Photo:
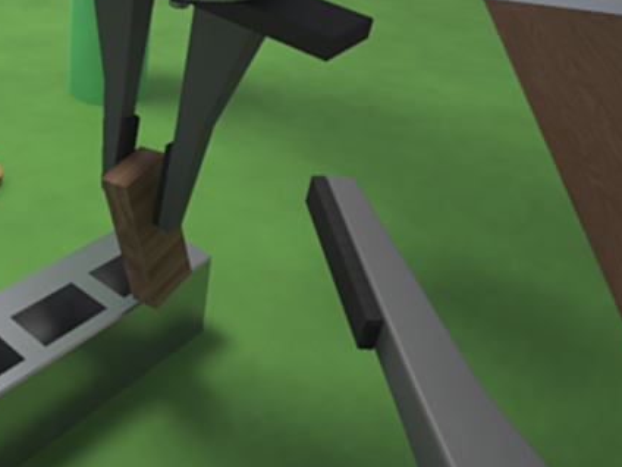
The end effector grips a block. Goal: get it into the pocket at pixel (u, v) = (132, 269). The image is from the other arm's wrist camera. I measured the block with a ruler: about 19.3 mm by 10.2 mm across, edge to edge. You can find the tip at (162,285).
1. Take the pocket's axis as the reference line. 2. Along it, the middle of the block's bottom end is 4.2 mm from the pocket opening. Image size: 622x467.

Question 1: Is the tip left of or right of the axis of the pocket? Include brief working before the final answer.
Tip at (162,285), pocket at (132,269)
Gap along the axis ≈ 4.2 mm
Pushed straight in, it lands at (161,295)
Its miss has a component of 31.8 px right
Scale that way ≈ 2.91 px/mm
Offset = 31.8 / 2.91 = 10.9 mm
So: Right
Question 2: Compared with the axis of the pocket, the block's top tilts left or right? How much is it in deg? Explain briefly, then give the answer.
Tip at (162,285)
30 mm back along its center line: (145,213)
If it were straight, that would be at (170,208)
The difference has a component of 24.5 px left
At about 3.15 px/mm, that's 24.5 / 3.15 = 7.8 mm
Its top leans asin(7.8 / 30) = 15° that way, so its tip points right
So: Left, 15°
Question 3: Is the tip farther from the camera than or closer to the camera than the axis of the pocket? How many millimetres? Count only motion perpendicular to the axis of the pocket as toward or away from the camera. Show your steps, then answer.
Tip at (162,285), pocket at (132,269)
Gap along the axis ≈ 4.2 mm
Pushed straight in, it lands at (161,295)
Its miss has a component of 22.8 px closer to the camera
Scale that way ≈ 1.84 px/mm
Offset = 22.8 / 1.84 = 12.4 mm
So: Closer, 12.4 mm
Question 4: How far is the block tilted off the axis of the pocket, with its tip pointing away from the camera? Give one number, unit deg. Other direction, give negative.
+6
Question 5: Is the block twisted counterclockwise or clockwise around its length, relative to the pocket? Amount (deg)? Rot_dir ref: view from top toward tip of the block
Counterclockwise, 3°
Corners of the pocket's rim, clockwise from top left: (87,273), (139,243), (175,265), (124,298)
